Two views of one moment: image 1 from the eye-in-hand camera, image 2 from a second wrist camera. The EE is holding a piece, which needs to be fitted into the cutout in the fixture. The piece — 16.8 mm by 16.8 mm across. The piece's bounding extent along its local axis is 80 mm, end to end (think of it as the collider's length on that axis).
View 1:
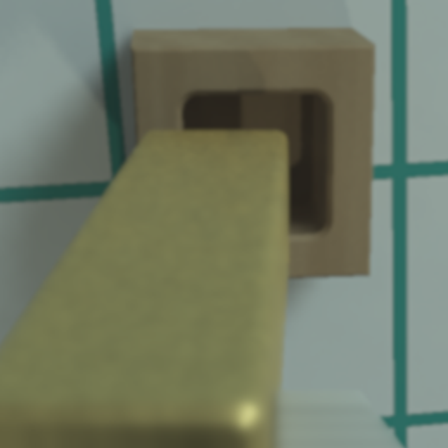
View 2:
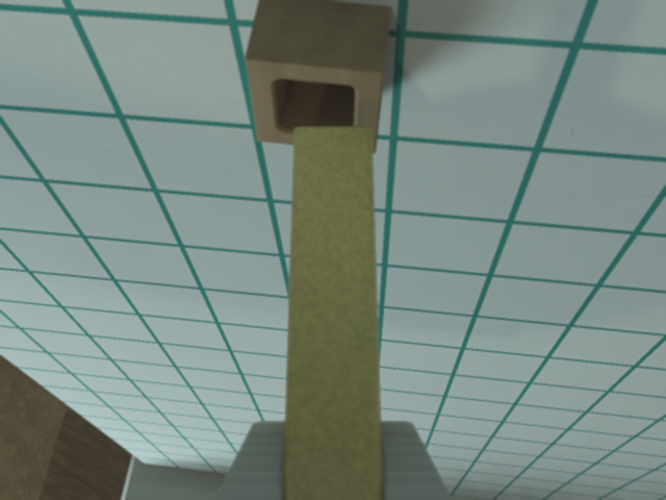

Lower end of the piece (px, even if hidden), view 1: x=217, y=200
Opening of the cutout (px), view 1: x=256, y=167
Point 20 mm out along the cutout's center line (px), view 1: x=271, y=207
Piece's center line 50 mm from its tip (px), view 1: x=171, y=353
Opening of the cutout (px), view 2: x=315, y=110
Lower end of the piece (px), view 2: x=332, y=147
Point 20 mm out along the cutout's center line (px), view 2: x=302, y=181
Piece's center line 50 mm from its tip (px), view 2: x=332, y=361
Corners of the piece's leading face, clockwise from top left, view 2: x=297, y=126, x=368, y=126, x=365, y=166, x=300, y=166
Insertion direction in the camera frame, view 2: [0.12, -0.88, 0.46]
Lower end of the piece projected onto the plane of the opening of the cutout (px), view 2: x=338, y=108
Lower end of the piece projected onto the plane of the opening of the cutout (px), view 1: x=213, y=179
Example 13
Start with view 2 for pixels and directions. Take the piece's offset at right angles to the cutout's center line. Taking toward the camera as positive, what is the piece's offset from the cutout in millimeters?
1.9 mm
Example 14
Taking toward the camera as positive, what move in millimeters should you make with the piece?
-1.9 mm
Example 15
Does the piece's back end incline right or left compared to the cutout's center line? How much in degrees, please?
Right, 7 deg
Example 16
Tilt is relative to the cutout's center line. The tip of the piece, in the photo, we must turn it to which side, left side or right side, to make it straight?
right
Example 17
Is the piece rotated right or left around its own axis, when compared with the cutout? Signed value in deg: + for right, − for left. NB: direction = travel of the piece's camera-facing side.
0
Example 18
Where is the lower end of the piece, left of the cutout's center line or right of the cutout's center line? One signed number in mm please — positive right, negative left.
5.4
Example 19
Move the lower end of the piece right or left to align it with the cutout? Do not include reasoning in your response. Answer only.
Left
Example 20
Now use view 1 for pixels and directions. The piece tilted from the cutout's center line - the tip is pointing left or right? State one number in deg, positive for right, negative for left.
7
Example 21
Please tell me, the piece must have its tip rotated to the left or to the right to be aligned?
To the left.
